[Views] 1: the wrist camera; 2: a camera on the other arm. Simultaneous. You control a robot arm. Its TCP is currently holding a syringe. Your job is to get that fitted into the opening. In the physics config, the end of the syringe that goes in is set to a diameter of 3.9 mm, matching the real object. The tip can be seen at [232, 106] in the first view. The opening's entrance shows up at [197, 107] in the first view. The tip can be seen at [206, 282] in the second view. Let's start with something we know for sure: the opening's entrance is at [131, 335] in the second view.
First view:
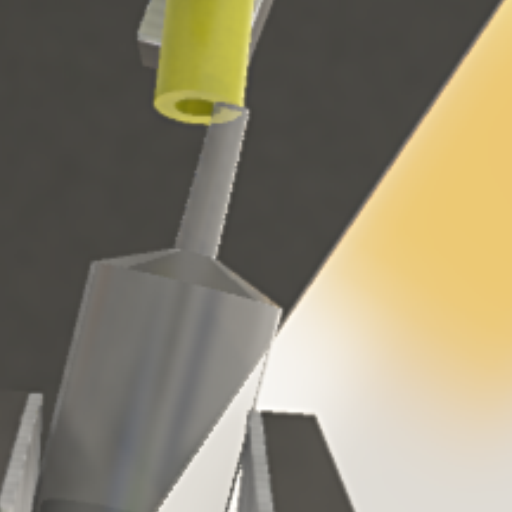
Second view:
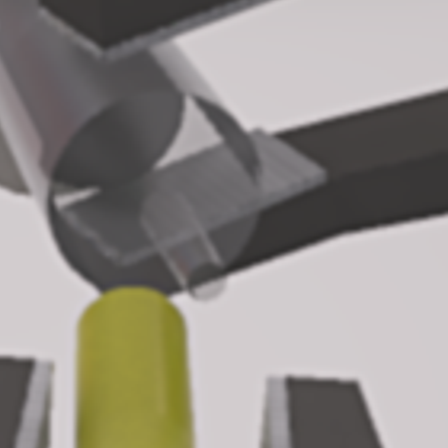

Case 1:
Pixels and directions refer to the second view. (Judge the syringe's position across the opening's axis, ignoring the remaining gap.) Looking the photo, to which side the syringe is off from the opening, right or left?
Right

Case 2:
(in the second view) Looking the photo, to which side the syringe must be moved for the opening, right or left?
Left

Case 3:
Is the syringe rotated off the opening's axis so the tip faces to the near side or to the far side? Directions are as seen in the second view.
Near side

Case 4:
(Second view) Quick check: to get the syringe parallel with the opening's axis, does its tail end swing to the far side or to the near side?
Near side

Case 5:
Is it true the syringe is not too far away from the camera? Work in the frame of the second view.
Yes
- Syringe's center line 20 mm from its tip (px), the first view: [177, 322]
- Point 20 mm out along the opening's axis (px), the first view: [174, 313]
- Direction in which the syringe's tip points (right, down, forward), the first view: [0.24, -0.97, -0.10]
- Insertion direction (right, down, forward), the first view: [0.12, -0.99, 0.11]
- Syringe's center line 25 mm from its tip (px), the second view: [133, 162]
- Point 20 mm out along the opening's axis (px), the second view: [127, 195]
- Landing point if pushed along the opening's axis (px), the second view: [208, 296]
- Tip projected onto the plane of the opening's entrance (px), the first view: [234, 87]
